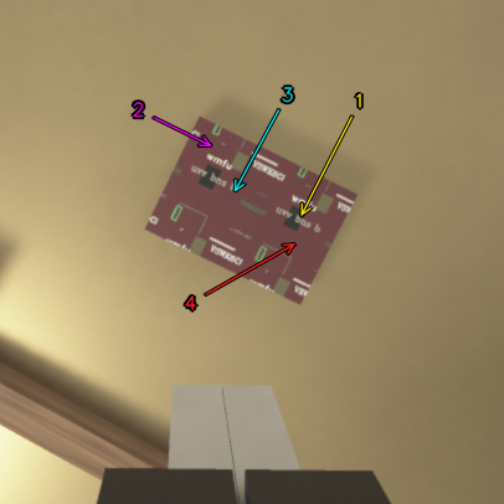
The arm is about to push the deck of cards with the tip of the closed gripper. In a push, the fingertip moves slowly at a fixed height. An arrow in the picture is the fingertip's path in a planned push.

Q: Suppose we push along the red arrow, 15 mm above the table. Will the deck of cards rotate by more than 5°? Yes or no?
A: Yes

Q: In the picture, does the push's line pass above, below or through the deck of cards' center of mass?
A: Below it

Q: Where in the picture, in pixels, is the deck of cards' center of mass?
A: [248, 210]

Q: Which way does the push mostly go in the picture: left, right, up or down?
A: right
